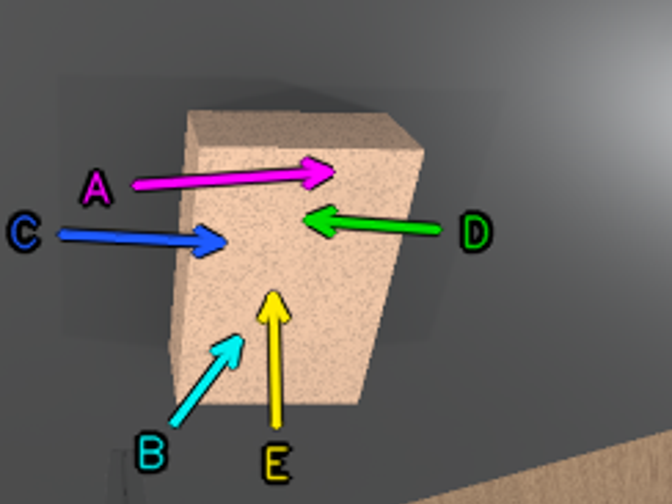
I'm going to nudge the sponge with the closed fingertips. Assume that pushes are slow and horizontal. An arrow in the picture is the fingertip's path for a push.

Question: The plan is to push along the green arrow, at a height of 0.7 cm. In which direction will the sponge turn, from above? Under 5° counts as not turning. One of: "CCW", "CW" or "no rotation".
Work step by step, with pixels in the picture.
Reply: The push goes from (437, 229) to (309, 219).
In the picture, it goes mostly left.
The center of mass is at (277, 264). Projected to the push's height, it's at (272, 252).
The push's line passes above the center of mass.
Pushing left, above the center of mass, turns it counterclockwise.
Answer: CCW
